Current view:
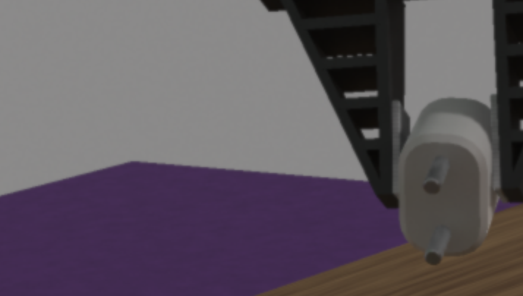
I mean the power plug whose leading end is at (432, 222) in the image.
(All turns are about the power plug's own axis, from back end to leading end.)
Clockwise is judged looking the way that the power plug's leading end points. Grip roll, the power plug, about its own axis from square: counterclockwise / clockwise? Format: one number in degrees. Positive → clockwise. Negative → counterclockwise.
-6.4
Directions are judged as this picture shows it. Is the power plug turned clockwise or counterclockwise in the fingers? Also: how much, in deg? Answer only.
6.4 degrees clockwise
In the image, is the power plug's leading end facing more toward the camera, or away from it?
toward
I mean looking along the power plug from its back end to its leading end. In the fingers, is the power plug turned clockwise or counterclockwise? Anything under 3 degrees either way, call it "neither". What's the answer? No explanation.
counterclockwise
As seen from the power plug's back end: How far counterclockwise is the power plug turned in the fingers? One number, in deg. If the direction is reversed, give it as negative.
6.4
